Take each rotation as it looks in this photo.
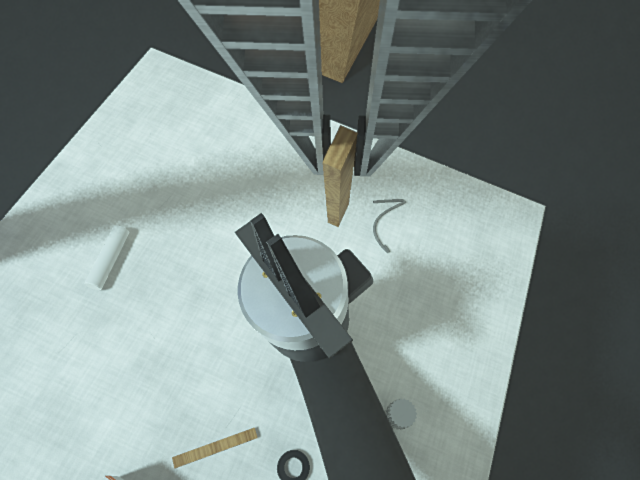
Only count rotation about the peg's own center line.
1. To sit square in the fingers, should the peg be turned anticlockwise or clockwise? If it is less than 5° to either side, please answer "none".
Anticlockwise

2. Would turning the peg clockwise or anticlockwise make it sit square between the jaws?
Anticlockwise
